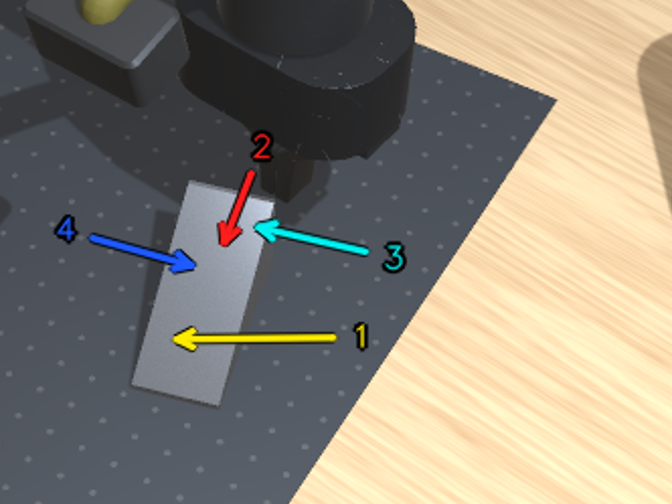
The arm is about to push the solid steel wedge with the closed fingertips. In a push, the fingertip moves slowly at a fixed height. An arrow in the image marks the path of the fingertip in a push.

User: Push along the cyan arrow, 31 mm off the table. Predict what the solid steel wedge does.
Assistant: It slides, and turns counterclockwise by about 15° (seen from above).
